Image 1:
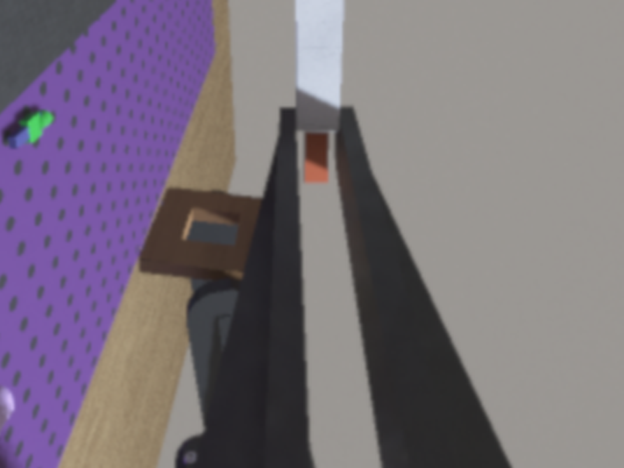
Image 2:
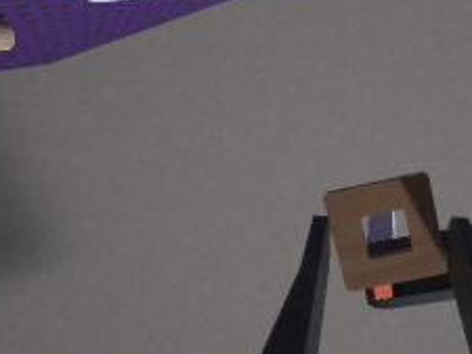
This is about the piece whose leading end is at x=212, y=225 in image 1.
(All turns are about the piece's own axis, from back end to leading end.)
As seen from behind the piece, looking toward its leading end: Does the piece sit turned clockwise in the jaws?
No
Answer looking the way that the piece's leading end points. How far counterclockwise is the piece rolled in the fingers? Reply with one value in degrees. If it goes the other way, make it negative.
14
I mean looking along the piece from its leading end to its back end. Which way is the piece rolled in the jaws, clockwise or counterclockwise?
Clockwise
